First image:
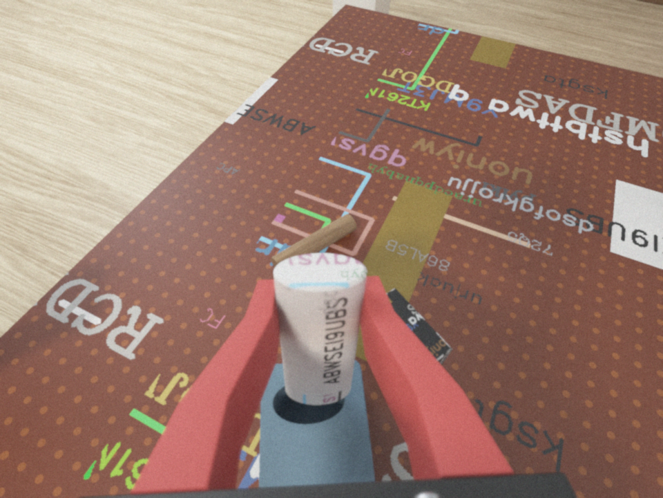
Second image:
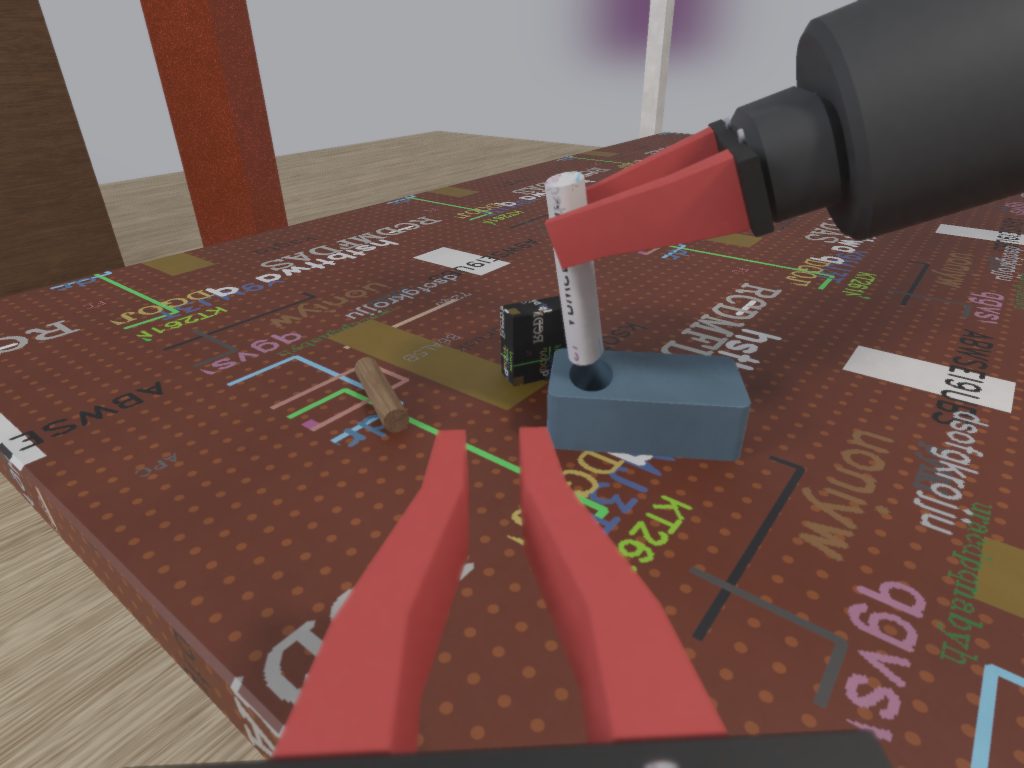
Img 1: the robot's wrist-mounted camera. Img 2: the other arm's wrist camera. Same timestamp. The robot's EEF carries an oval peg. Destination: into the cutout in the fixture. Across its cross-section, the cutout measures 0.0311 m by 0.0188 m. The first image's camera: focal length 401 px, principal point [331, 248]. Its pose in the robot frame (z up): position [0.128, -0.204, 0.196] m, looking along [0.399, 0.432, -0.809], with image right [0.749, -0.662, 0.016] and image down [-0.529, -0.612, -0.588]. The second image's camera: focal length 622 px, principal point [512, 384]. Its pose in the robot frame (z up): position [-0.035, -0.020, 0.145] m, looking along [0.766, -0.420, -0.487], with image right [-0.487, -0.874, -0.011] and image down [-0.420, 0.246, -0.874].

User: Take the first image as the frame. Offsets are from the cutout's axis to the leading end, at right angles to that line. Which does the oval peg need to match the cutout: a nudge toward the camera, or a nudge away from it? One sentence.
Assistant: It needs a nudge toward the camera.
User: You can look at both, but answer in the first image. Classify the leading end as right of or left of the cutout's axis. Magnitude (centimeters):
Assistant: Right, 0.42 cm
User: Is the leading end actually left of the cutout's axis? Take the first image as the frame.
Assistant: No
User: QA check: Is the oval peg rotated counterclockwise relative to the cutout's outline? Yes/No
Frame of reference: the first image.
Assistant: No
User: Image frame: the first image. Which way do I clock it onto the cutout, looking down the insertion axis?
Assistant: Counterclockwise
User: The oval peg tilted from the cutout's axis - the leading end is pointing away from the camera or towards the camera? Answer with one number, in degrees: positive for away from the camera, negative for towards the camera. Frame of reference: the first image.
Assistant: -9.2
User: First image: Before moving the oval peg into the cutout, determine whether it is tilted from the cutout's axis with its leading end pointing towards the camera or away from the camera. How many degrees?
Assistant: Towards, 9.2 deg
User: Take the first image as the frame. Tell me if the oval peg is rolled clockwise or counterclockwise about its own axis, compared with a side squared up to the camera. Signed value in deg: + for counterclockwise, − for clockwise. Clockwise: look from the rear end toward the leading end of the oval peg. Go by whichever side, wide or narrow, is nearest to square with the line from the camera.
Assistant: 2.6
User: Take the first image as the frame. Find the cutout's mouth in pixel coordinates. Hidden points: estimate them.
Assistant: [308, 400]
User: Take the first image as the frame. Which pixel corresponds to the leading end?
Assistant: [318, 388]
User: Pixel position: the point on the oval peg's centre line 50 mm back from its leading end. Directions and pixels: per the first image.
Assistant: [319, 317]
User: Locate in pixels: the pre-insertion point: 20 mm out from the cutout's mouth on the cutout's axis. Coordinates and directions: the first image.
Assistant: [307, 386]
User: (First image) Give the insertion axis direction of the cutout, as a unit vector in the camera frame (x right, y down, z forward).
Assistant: [-0.02, 0.59, 0.81]
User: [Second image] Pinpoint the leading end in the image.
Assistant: [586, 353]
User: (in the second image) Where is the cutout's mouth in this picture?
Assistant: [591, 373]
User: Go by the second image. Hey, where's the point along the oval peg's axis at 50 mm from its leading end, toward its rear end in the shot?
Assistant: [571, 238]
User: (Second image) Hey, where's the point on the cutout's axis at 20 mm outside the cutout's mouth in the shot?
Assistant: [593, 331]
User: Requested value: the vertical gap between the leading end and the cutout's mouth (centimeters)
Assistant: 0.76 cm
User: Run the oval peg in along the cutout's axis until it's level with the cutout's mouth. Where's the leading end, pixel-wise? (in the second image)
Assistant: [585, 368]
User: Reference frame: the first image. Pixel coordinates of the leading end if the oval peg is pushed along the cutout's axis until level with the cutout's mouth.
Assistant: [318, 393]
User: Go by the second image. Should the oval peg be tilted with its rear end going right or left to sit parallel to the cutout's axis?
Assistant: Right
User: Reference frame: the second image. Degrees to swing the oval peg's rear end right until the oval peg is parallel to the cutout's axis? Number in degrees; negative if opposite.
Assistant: 9.2
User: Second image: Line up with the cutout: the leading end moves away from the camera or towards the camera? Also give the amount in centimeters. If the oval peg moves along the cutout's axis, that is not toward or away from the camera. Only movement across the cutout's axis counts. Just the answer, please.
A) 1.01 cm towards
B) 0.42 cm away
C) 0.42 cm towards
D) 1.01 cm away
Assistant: C
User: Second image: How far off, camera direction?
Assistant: 4.2 mm too far from the camera.
